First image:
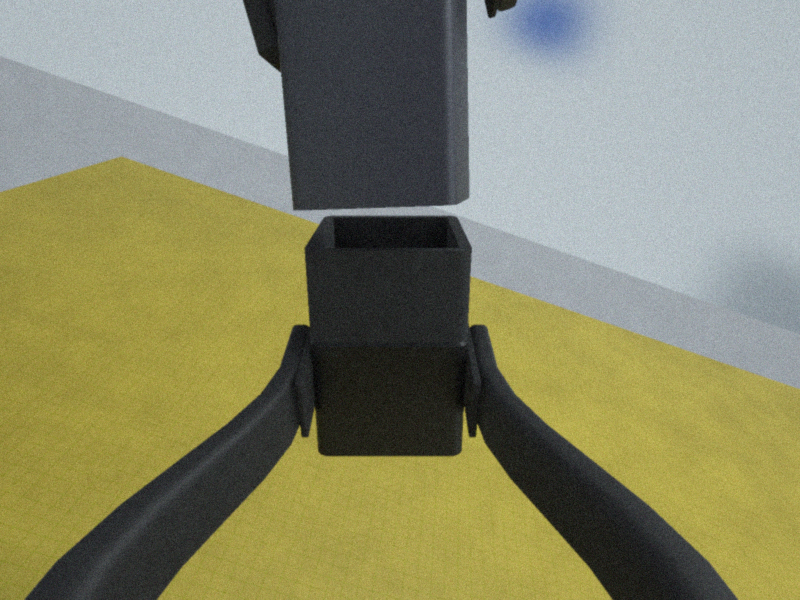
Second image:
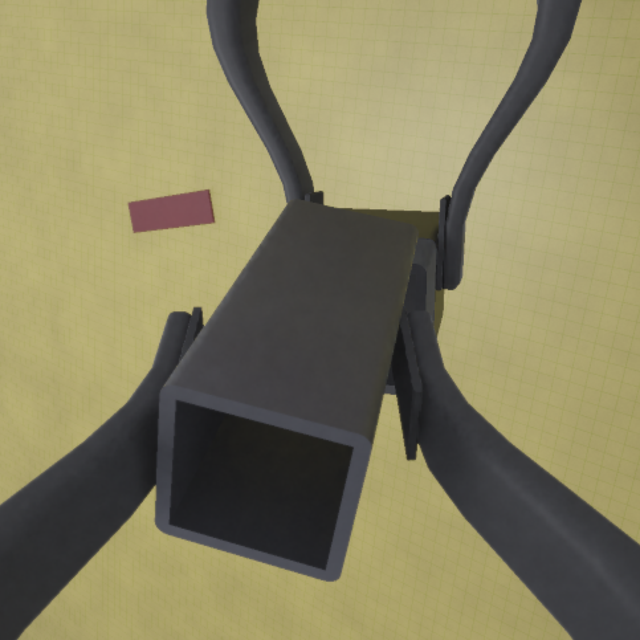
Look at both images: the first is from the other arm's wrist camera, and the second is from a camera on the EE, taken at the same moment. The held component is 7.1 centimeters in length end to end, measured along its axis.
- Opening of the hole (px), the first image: x=389, y=230
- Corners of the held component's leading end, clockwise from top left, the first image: x=289, y=211, x=341, y=202, x=470, y=197, x=456, y=205
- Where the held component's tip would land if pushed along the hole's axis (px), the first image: x=389, y=252
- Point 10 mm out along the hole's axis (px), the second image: x=344, y=343
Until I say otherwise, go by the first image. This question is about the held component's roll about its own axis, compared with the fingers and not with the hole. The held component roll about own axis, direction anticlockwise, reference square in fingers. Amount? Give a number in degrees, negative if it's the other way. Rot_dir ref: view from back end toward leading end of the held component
-8
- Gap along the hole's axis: 10.1 mm
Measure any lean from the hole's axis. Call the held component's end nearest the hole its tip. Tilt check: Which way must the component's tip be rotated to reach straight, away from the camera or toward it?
The tip must be rotated 8° away from the camera.
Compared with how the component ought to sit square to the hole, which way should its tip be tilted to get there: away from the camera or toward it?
Away from the camera
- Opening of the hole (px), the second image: x=353, y=327
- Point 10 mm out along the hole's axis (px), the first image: x=389, y=188
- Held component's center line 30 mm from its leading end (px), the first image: x=381, y=41
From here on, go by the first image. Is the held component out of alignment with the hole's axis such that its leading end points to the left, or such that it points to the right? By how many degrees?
Right, 2 degrees
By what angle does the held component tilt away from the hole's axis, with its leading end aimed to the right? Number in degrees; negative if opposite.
2
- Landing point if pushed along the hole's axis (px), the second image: x=351, y=257
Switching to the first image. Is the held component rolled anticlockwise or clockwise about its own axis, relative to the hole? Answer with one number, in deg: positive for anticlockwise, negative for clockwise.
-12
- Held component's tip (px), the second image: x=342, y=270
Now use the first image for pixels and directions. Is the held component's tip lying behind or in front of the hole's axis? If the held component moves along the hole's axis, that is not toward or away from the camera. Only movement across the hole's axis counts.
In front
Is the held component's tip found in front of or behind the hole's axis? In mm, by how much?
In front, 18.6 mm
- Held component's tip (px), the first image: x=389, y=203
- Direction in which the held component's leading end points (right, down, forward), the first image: [0.04, 0.97, 0.22]
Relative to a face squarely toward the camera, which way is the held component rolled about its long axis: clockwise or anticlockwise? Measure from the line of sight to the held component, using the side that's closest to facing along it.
Clockwise
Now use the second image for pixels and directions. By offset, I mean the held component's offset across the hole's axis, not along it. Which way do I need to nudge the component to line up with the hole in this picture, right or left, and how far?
Right, 1.0 mm
